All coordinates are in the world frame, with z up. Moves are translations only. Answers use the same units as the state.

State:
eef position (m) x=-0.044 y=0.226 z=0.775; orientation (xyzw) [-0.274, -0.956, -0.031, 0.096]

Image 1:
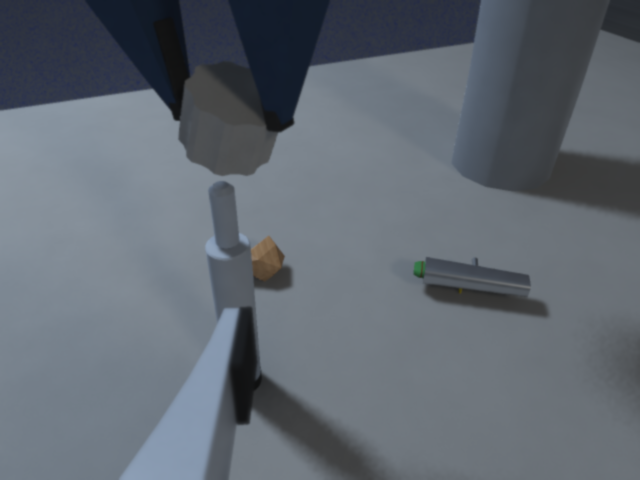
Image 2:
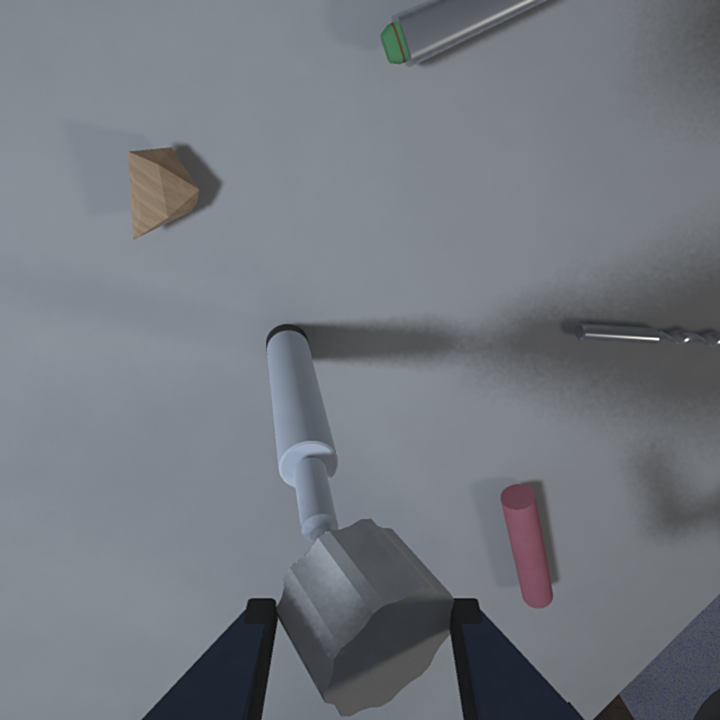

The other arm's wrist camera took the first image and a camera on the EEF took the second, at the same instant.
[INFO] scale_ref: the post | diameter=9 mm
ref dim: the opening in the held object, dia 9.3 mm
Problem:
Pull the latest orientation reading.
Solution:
[-0.274, -0.956, -0.031, 0.096]
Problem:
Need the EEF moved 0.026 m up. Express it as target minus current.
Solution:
x=0.000 y=0.000 z=0.026
